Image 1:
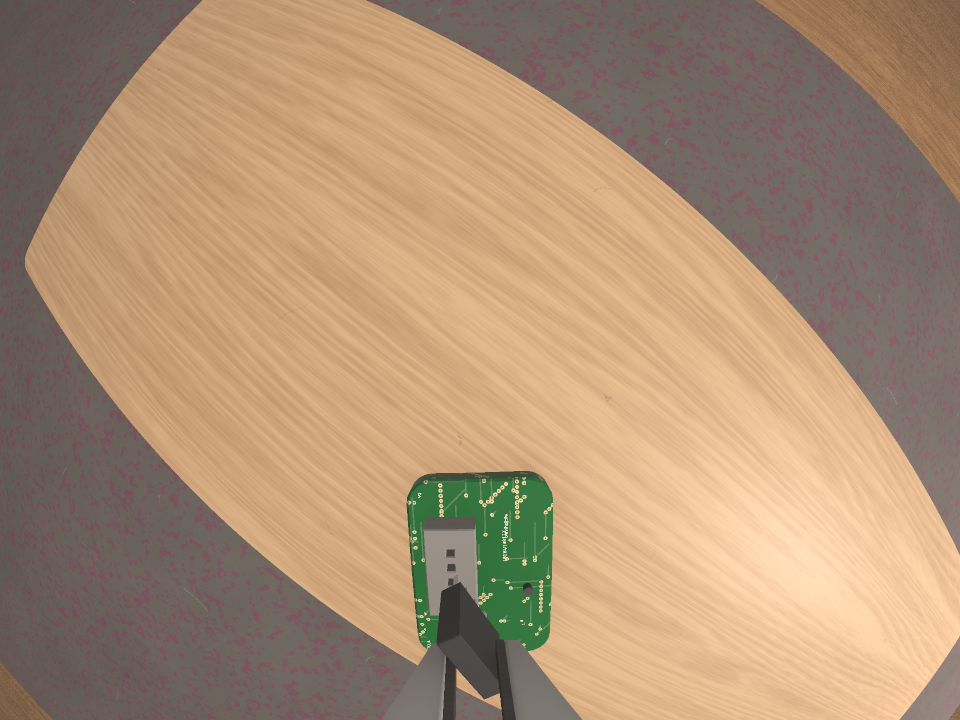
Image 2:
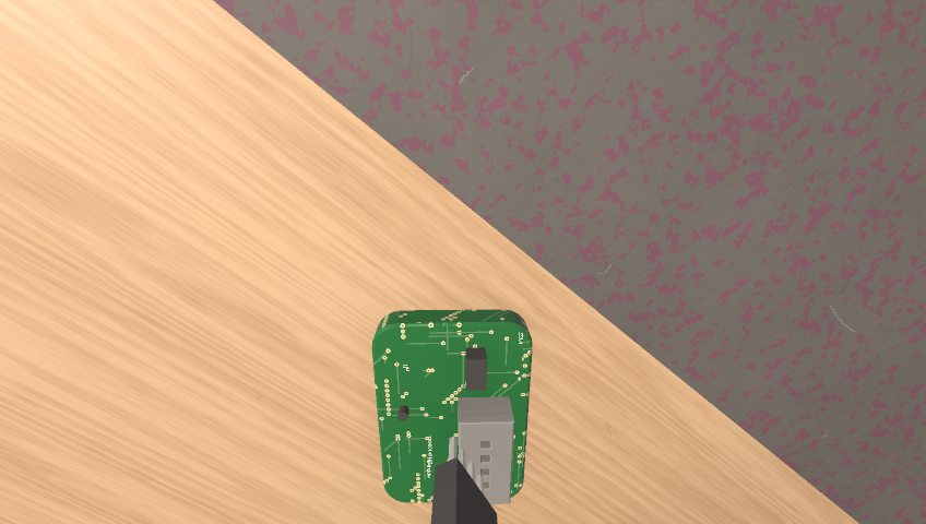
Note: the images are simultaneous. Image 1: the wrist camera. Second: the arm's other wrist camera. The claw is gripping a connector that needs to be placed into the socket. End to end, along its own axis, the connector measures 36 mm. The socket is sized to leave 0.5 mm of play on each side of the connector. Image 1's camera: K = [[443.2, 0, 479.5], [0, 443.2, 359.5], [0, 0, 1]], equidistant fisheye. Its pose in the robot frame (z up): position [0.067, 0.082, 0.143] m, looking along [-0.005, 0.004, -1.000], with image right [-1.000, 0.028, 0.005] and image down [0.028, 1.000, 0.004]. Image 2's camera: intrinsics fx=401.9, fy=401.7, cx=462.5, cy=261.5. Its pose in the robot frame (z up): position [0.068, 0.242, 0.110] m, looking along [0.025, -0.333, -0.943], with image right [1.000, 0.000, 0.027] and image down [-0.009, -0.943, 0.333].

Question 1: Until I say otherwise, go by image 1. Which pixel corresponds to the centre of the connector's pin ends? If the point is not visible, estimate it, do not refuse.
[470, 595]

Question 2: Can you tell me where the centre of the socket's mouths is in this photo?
[451, 575]

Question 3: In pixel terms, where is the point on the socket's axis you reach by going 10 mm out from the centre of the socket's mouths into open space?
[449, 591]

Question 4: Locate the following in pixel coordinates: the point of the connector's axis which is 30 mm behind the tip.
[472, 655]

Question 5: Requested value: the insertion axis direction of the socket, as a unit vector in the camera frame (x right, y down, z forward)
[-0.01, 0.00, 1.00]

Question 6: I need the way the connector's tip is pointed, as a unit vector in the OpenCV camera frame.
[-0.03, 0.00, 1.00]

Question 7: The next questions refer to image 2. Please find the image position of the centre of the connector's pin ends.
[466, 458]

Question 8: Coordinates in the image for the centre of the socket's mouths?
[485, 466]

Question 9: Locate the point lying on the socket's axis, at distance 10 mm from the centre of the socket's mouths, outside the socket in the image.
[488, 496]

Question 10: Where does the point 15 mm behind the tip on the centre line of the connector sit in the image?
[467, 507]

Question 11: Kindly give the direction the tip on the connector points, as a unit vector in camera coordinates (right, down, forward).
[0.00, -0.33, 0.94]

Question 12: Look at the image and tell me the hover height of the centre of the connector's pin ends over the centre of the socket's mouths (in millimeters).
2.7 mm

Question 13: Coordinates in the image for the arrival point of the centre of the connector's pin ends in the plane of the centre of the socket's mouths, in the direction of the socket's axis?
[466, 450]

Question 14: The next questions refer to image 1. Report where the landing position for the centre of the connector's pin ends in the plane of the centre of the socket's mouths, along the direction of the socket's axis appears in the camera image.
[470, 591]

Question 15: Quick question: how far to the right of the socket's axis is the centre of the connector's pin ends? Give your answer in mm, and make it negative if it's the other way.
+6.2

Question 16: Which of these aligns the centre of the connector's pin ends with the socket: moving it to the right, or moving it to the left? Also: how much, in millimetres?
left, 6.2 mm

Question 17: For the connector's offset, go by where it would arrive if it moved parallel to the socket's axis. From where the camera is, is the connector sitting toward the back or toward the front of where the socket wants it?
back

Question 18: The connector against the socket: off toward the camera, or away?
away

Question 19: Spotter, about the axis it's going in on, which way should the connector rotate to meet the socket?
Clockwise

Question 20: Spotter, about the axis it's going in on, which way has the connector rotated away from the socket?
Counterclockwise

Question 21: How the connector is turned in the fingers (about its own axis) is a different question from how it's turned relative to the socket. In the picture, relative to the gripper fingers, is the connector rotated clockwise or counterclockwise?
It's rotated counterclockwise.

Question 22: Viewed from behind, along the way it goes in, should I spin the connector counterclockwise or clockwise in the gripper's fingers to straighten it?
clockwise
